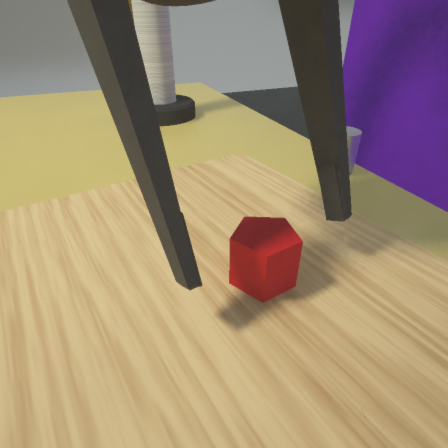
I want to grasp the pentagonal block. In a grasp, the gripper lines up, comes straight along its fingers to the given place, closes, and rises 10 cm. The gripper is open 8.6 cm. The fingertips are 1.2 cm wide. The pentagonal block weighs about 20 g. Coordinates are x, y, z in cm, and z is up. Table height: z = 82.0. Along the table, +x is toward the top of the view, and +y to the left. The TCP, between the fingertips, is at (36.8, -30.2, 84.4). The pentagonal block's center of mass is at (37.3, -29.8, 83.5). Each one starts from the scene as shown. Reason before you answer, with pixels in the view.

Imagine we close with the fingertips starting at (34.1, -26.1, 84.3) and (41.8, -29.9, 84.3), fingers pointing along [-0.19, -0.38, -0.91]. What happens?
Open fingertips: (184, 289) and (259, 199)
Their height above the table: 2.3 cm
Way in: clear.
The fingers overlap it by 0.4 cm from their tips.
They only catch its edge, so the first finger pushes it aside.
Answer: A finger catches its edge, and pushes it aside.

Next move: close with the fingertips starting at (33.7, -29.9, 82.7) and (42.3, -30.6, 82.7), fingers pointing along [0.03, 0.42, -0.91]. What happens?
Open fingertips: (274, 323) and (267, 217)
Their height above the table: 0.7 cm
Way in: clear.
The fingers overlap it by 2.6 cm from their tips.
Width at the pads: 3.2 cm
Once gripped, the pads press on it head-on.
Weight: about 20 g
Center of mass: (263, 256)
The pads can hold that.
Answer: It's held firmly, and lifts cleanly.

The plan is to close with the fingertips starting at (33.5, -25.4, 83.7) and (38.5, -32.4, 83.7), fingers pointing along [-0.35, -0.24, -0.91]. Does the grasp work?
Open fingertips: (165, 309) and (310, 238)
Their height above the table: 1.7 cm
Way in: clear.
The fingers overlap it by 1.6 cm from their tips.
Width at the pads: 3.3 cm
Once gripped, the pads press on it head-on.
Weight: about 20 g
Center of mass: (263, 256)
The pads can hold that.
Answer: Yes

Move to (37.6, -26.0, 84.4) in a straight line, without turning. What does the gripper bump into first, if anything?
Path of the gripper's tip: (274, 248) to (189, 238)
Height above the table: 2.4 cm to 2.4 cm
Nothing is in the way.
Answer: Nothing

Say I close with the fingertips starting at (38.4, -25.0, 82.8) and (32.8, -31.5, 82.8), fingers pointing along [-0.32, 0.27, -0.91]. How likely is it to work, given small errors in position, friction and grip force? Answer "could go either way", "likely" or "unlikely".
Open fingertips: (173, 252) and (316, 337)
Their height above the table: 0.8 cm
Way in: clear.
The fingers overlap it by 2.6 cm from their tips.
Width at the pads: 2.6 cm
Once gripped, the pads press on it about 20° from head-on.
Weight: about 20 g
Center of mass: (263, 256)
The pads can hold that.
Answer: likely

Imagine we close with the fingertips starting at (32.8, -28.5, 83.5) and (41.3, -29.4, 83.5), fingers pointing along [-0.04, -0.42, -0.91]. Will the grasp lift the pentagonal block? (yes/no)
Open fingertips: (243, 326) and (251, 213)
Their height above the table: 1.5 cm
Way in: clear.
The fingers overlap it by 1.6 cm from their tips.
Width at the pads: 2.9 cm
Once gripped, the pads press on it about 20° from head-on.
Weight: about 20 g
Center of mass: (263, 256)
The pads can hold that.
Answer: yes
